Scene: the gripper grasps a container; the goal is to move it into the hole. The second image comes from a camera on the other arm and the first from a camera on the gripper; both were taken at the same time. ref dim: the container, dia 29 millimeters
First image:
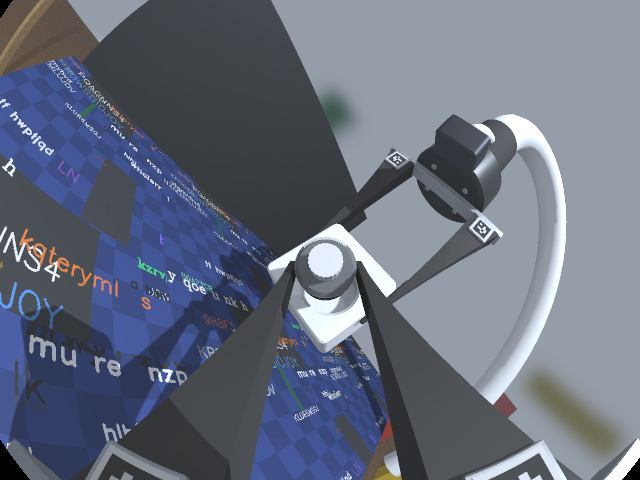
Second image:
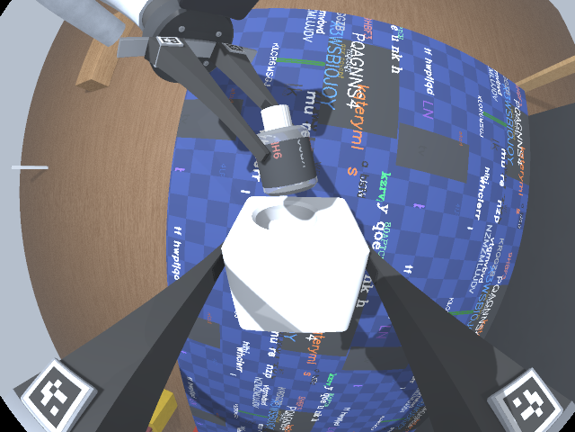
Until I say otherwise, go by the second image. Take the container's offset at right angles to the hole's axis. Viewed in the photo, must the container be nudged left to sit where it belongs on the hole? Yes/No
Yes
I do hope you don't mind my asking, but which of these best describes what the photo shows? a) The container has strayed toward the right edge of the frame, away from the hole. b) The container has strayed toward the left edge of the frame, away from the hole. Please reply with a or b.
a
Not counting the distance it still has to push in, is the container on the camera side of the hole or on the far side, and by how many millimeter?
On the far side, 2 mm.
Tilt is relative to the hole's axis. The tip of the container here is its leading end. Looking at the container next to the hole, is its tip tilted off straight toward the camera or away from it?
Its tip is tilted off toward the camera.
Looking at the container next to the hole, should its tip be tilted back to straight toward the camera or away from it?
Its tip should be tilted back away from the camera.
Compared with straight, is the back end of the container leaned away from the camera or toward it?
Away from the camera
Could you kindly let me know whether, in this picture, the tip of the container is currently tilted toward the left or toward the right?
The tip is tilted toward the right.
